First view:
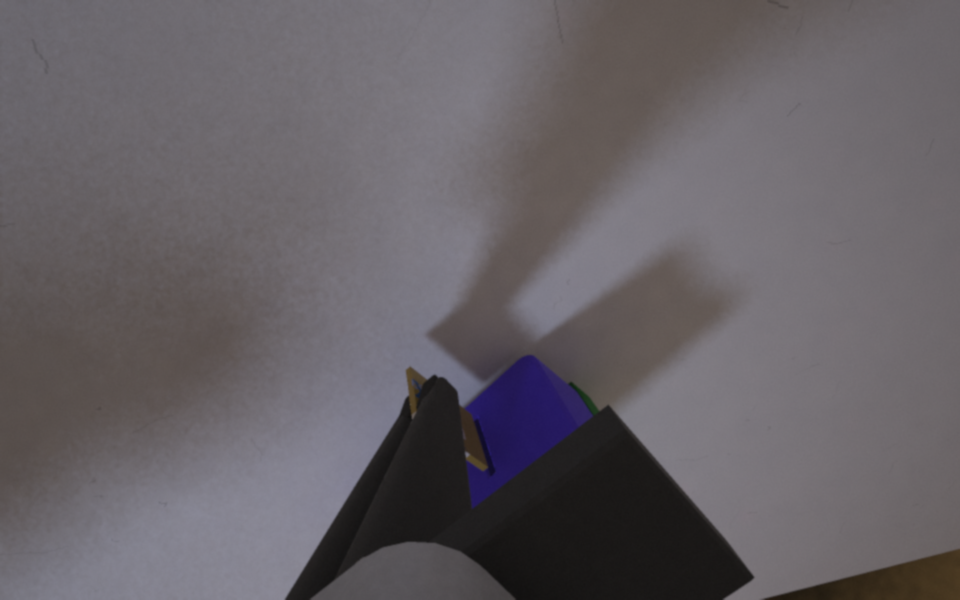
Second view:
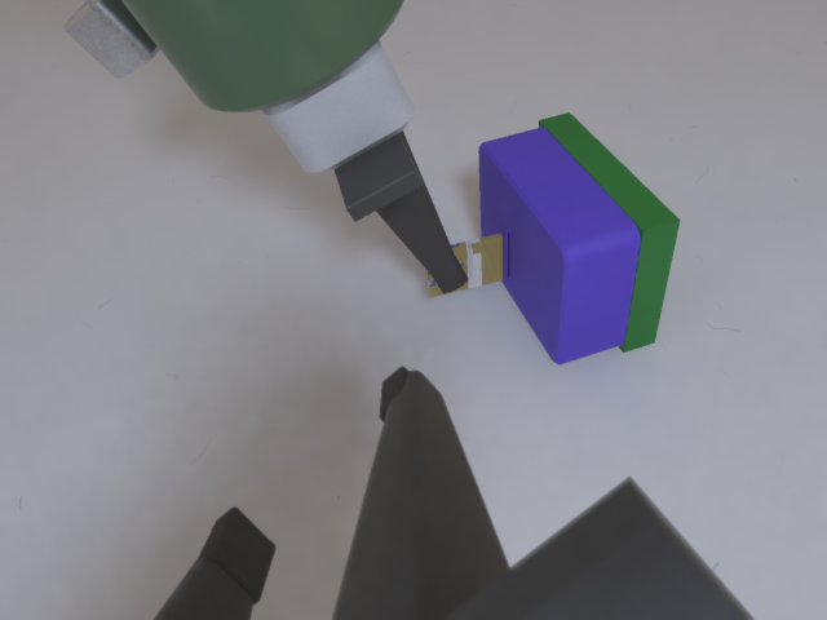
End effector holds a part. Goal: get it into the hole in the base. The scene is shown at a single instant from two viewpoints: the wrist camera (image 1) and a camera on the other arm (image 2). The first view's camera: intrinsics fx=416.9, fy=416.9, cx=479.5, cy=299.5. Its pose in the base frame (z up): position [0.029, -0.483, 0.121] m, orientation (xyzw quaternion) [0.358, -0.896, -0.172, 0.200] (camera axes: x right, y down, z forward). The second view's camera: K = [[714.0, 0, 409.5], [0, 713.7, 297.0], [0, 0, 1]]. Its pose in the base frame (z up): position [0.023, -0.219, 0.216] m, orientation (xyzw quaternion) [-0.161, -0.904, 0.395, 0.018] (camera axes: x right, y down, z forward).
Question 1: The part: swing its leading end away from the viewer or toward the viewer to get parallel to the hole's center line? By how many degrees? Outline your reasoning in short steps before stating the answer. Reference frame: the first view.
If it were straight, the part would be seen about 51° from end-on
It's seen about 49° from end-on
Its rear end leans 51 - 49 = 2° toward the viewer, so its leading end points away from the viewer
Final answer: 2° toward
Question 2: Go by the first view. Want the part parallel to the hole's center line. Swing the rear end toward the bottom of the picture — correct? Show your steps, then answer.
Leading end at (477, 440)
30 mm back along its center line: (415, 395)
If it were straight, that would be at (410, 400)
The difference has a component of 6.6 px toward the top of the picture
At about 3.47 px/mm, that's 6.6 / 3.47 = 1.9 mm
Its rear end leans asin(1.9 / 30) = 4° that way, so its leading end points toward the bottom of the picture
Final answer: Yes
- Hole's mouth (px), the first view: (482, 444)
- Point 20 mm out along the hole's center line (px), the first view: (440, 418)
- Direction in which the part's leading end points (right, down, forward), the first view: [0.61, 0.62, 0.49]
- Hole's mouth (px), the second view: (507, 255)
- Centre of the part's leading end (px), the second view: (501, 257)
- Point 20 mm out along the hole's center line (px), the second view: (462, 268)
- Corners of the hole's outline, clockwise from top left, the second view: (506, 230), (509, 234), (509, 279), (506, 275)
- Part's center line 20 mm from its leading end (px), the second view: (455, 268)
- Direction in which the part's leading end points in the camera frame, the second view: [0.97, -0.23, 0.11]
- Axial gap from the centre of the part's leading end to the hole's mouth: 2.7 mm
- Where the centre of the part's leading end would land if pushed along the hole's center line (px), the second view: (507, 255)
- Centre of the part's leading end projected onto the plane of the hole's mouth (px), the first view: (482, 444)
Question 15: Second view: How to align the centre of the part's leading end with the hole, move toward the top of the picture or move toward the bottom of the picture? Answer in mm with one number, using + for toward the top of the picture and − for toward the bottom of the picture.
0.1
